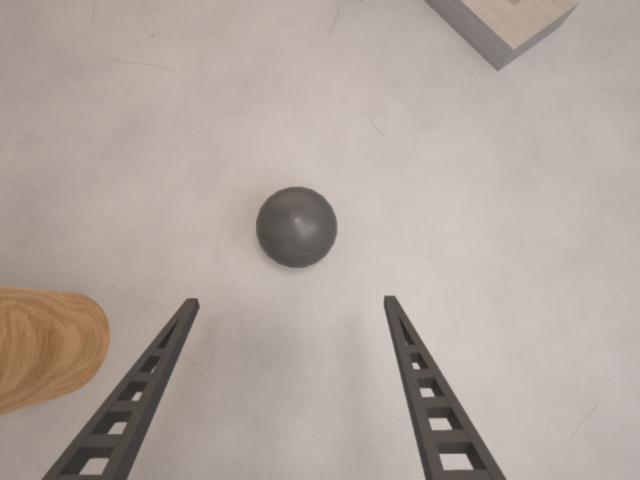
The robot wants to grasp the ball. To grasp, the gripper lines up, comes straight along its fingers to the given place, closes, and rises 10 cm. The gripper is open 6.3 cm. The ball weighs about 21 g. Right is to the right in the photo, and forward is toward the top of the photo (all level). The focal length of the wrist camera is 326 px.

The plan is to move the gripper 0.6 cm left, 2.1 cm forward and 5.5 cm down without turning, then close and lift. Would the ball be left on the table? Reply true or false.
true

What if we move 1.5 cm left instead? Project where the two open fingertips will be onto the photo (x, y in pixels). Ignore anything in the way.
(154, 302) and (339, 300)

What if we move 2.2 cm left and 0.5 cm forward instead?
(137, 288) and (320, 285)

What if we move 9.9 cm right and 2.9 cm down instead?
(455, 305) and (603, 303)

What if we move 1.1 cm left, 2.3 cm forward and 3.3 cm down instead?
(205, 254) and (344, 253)
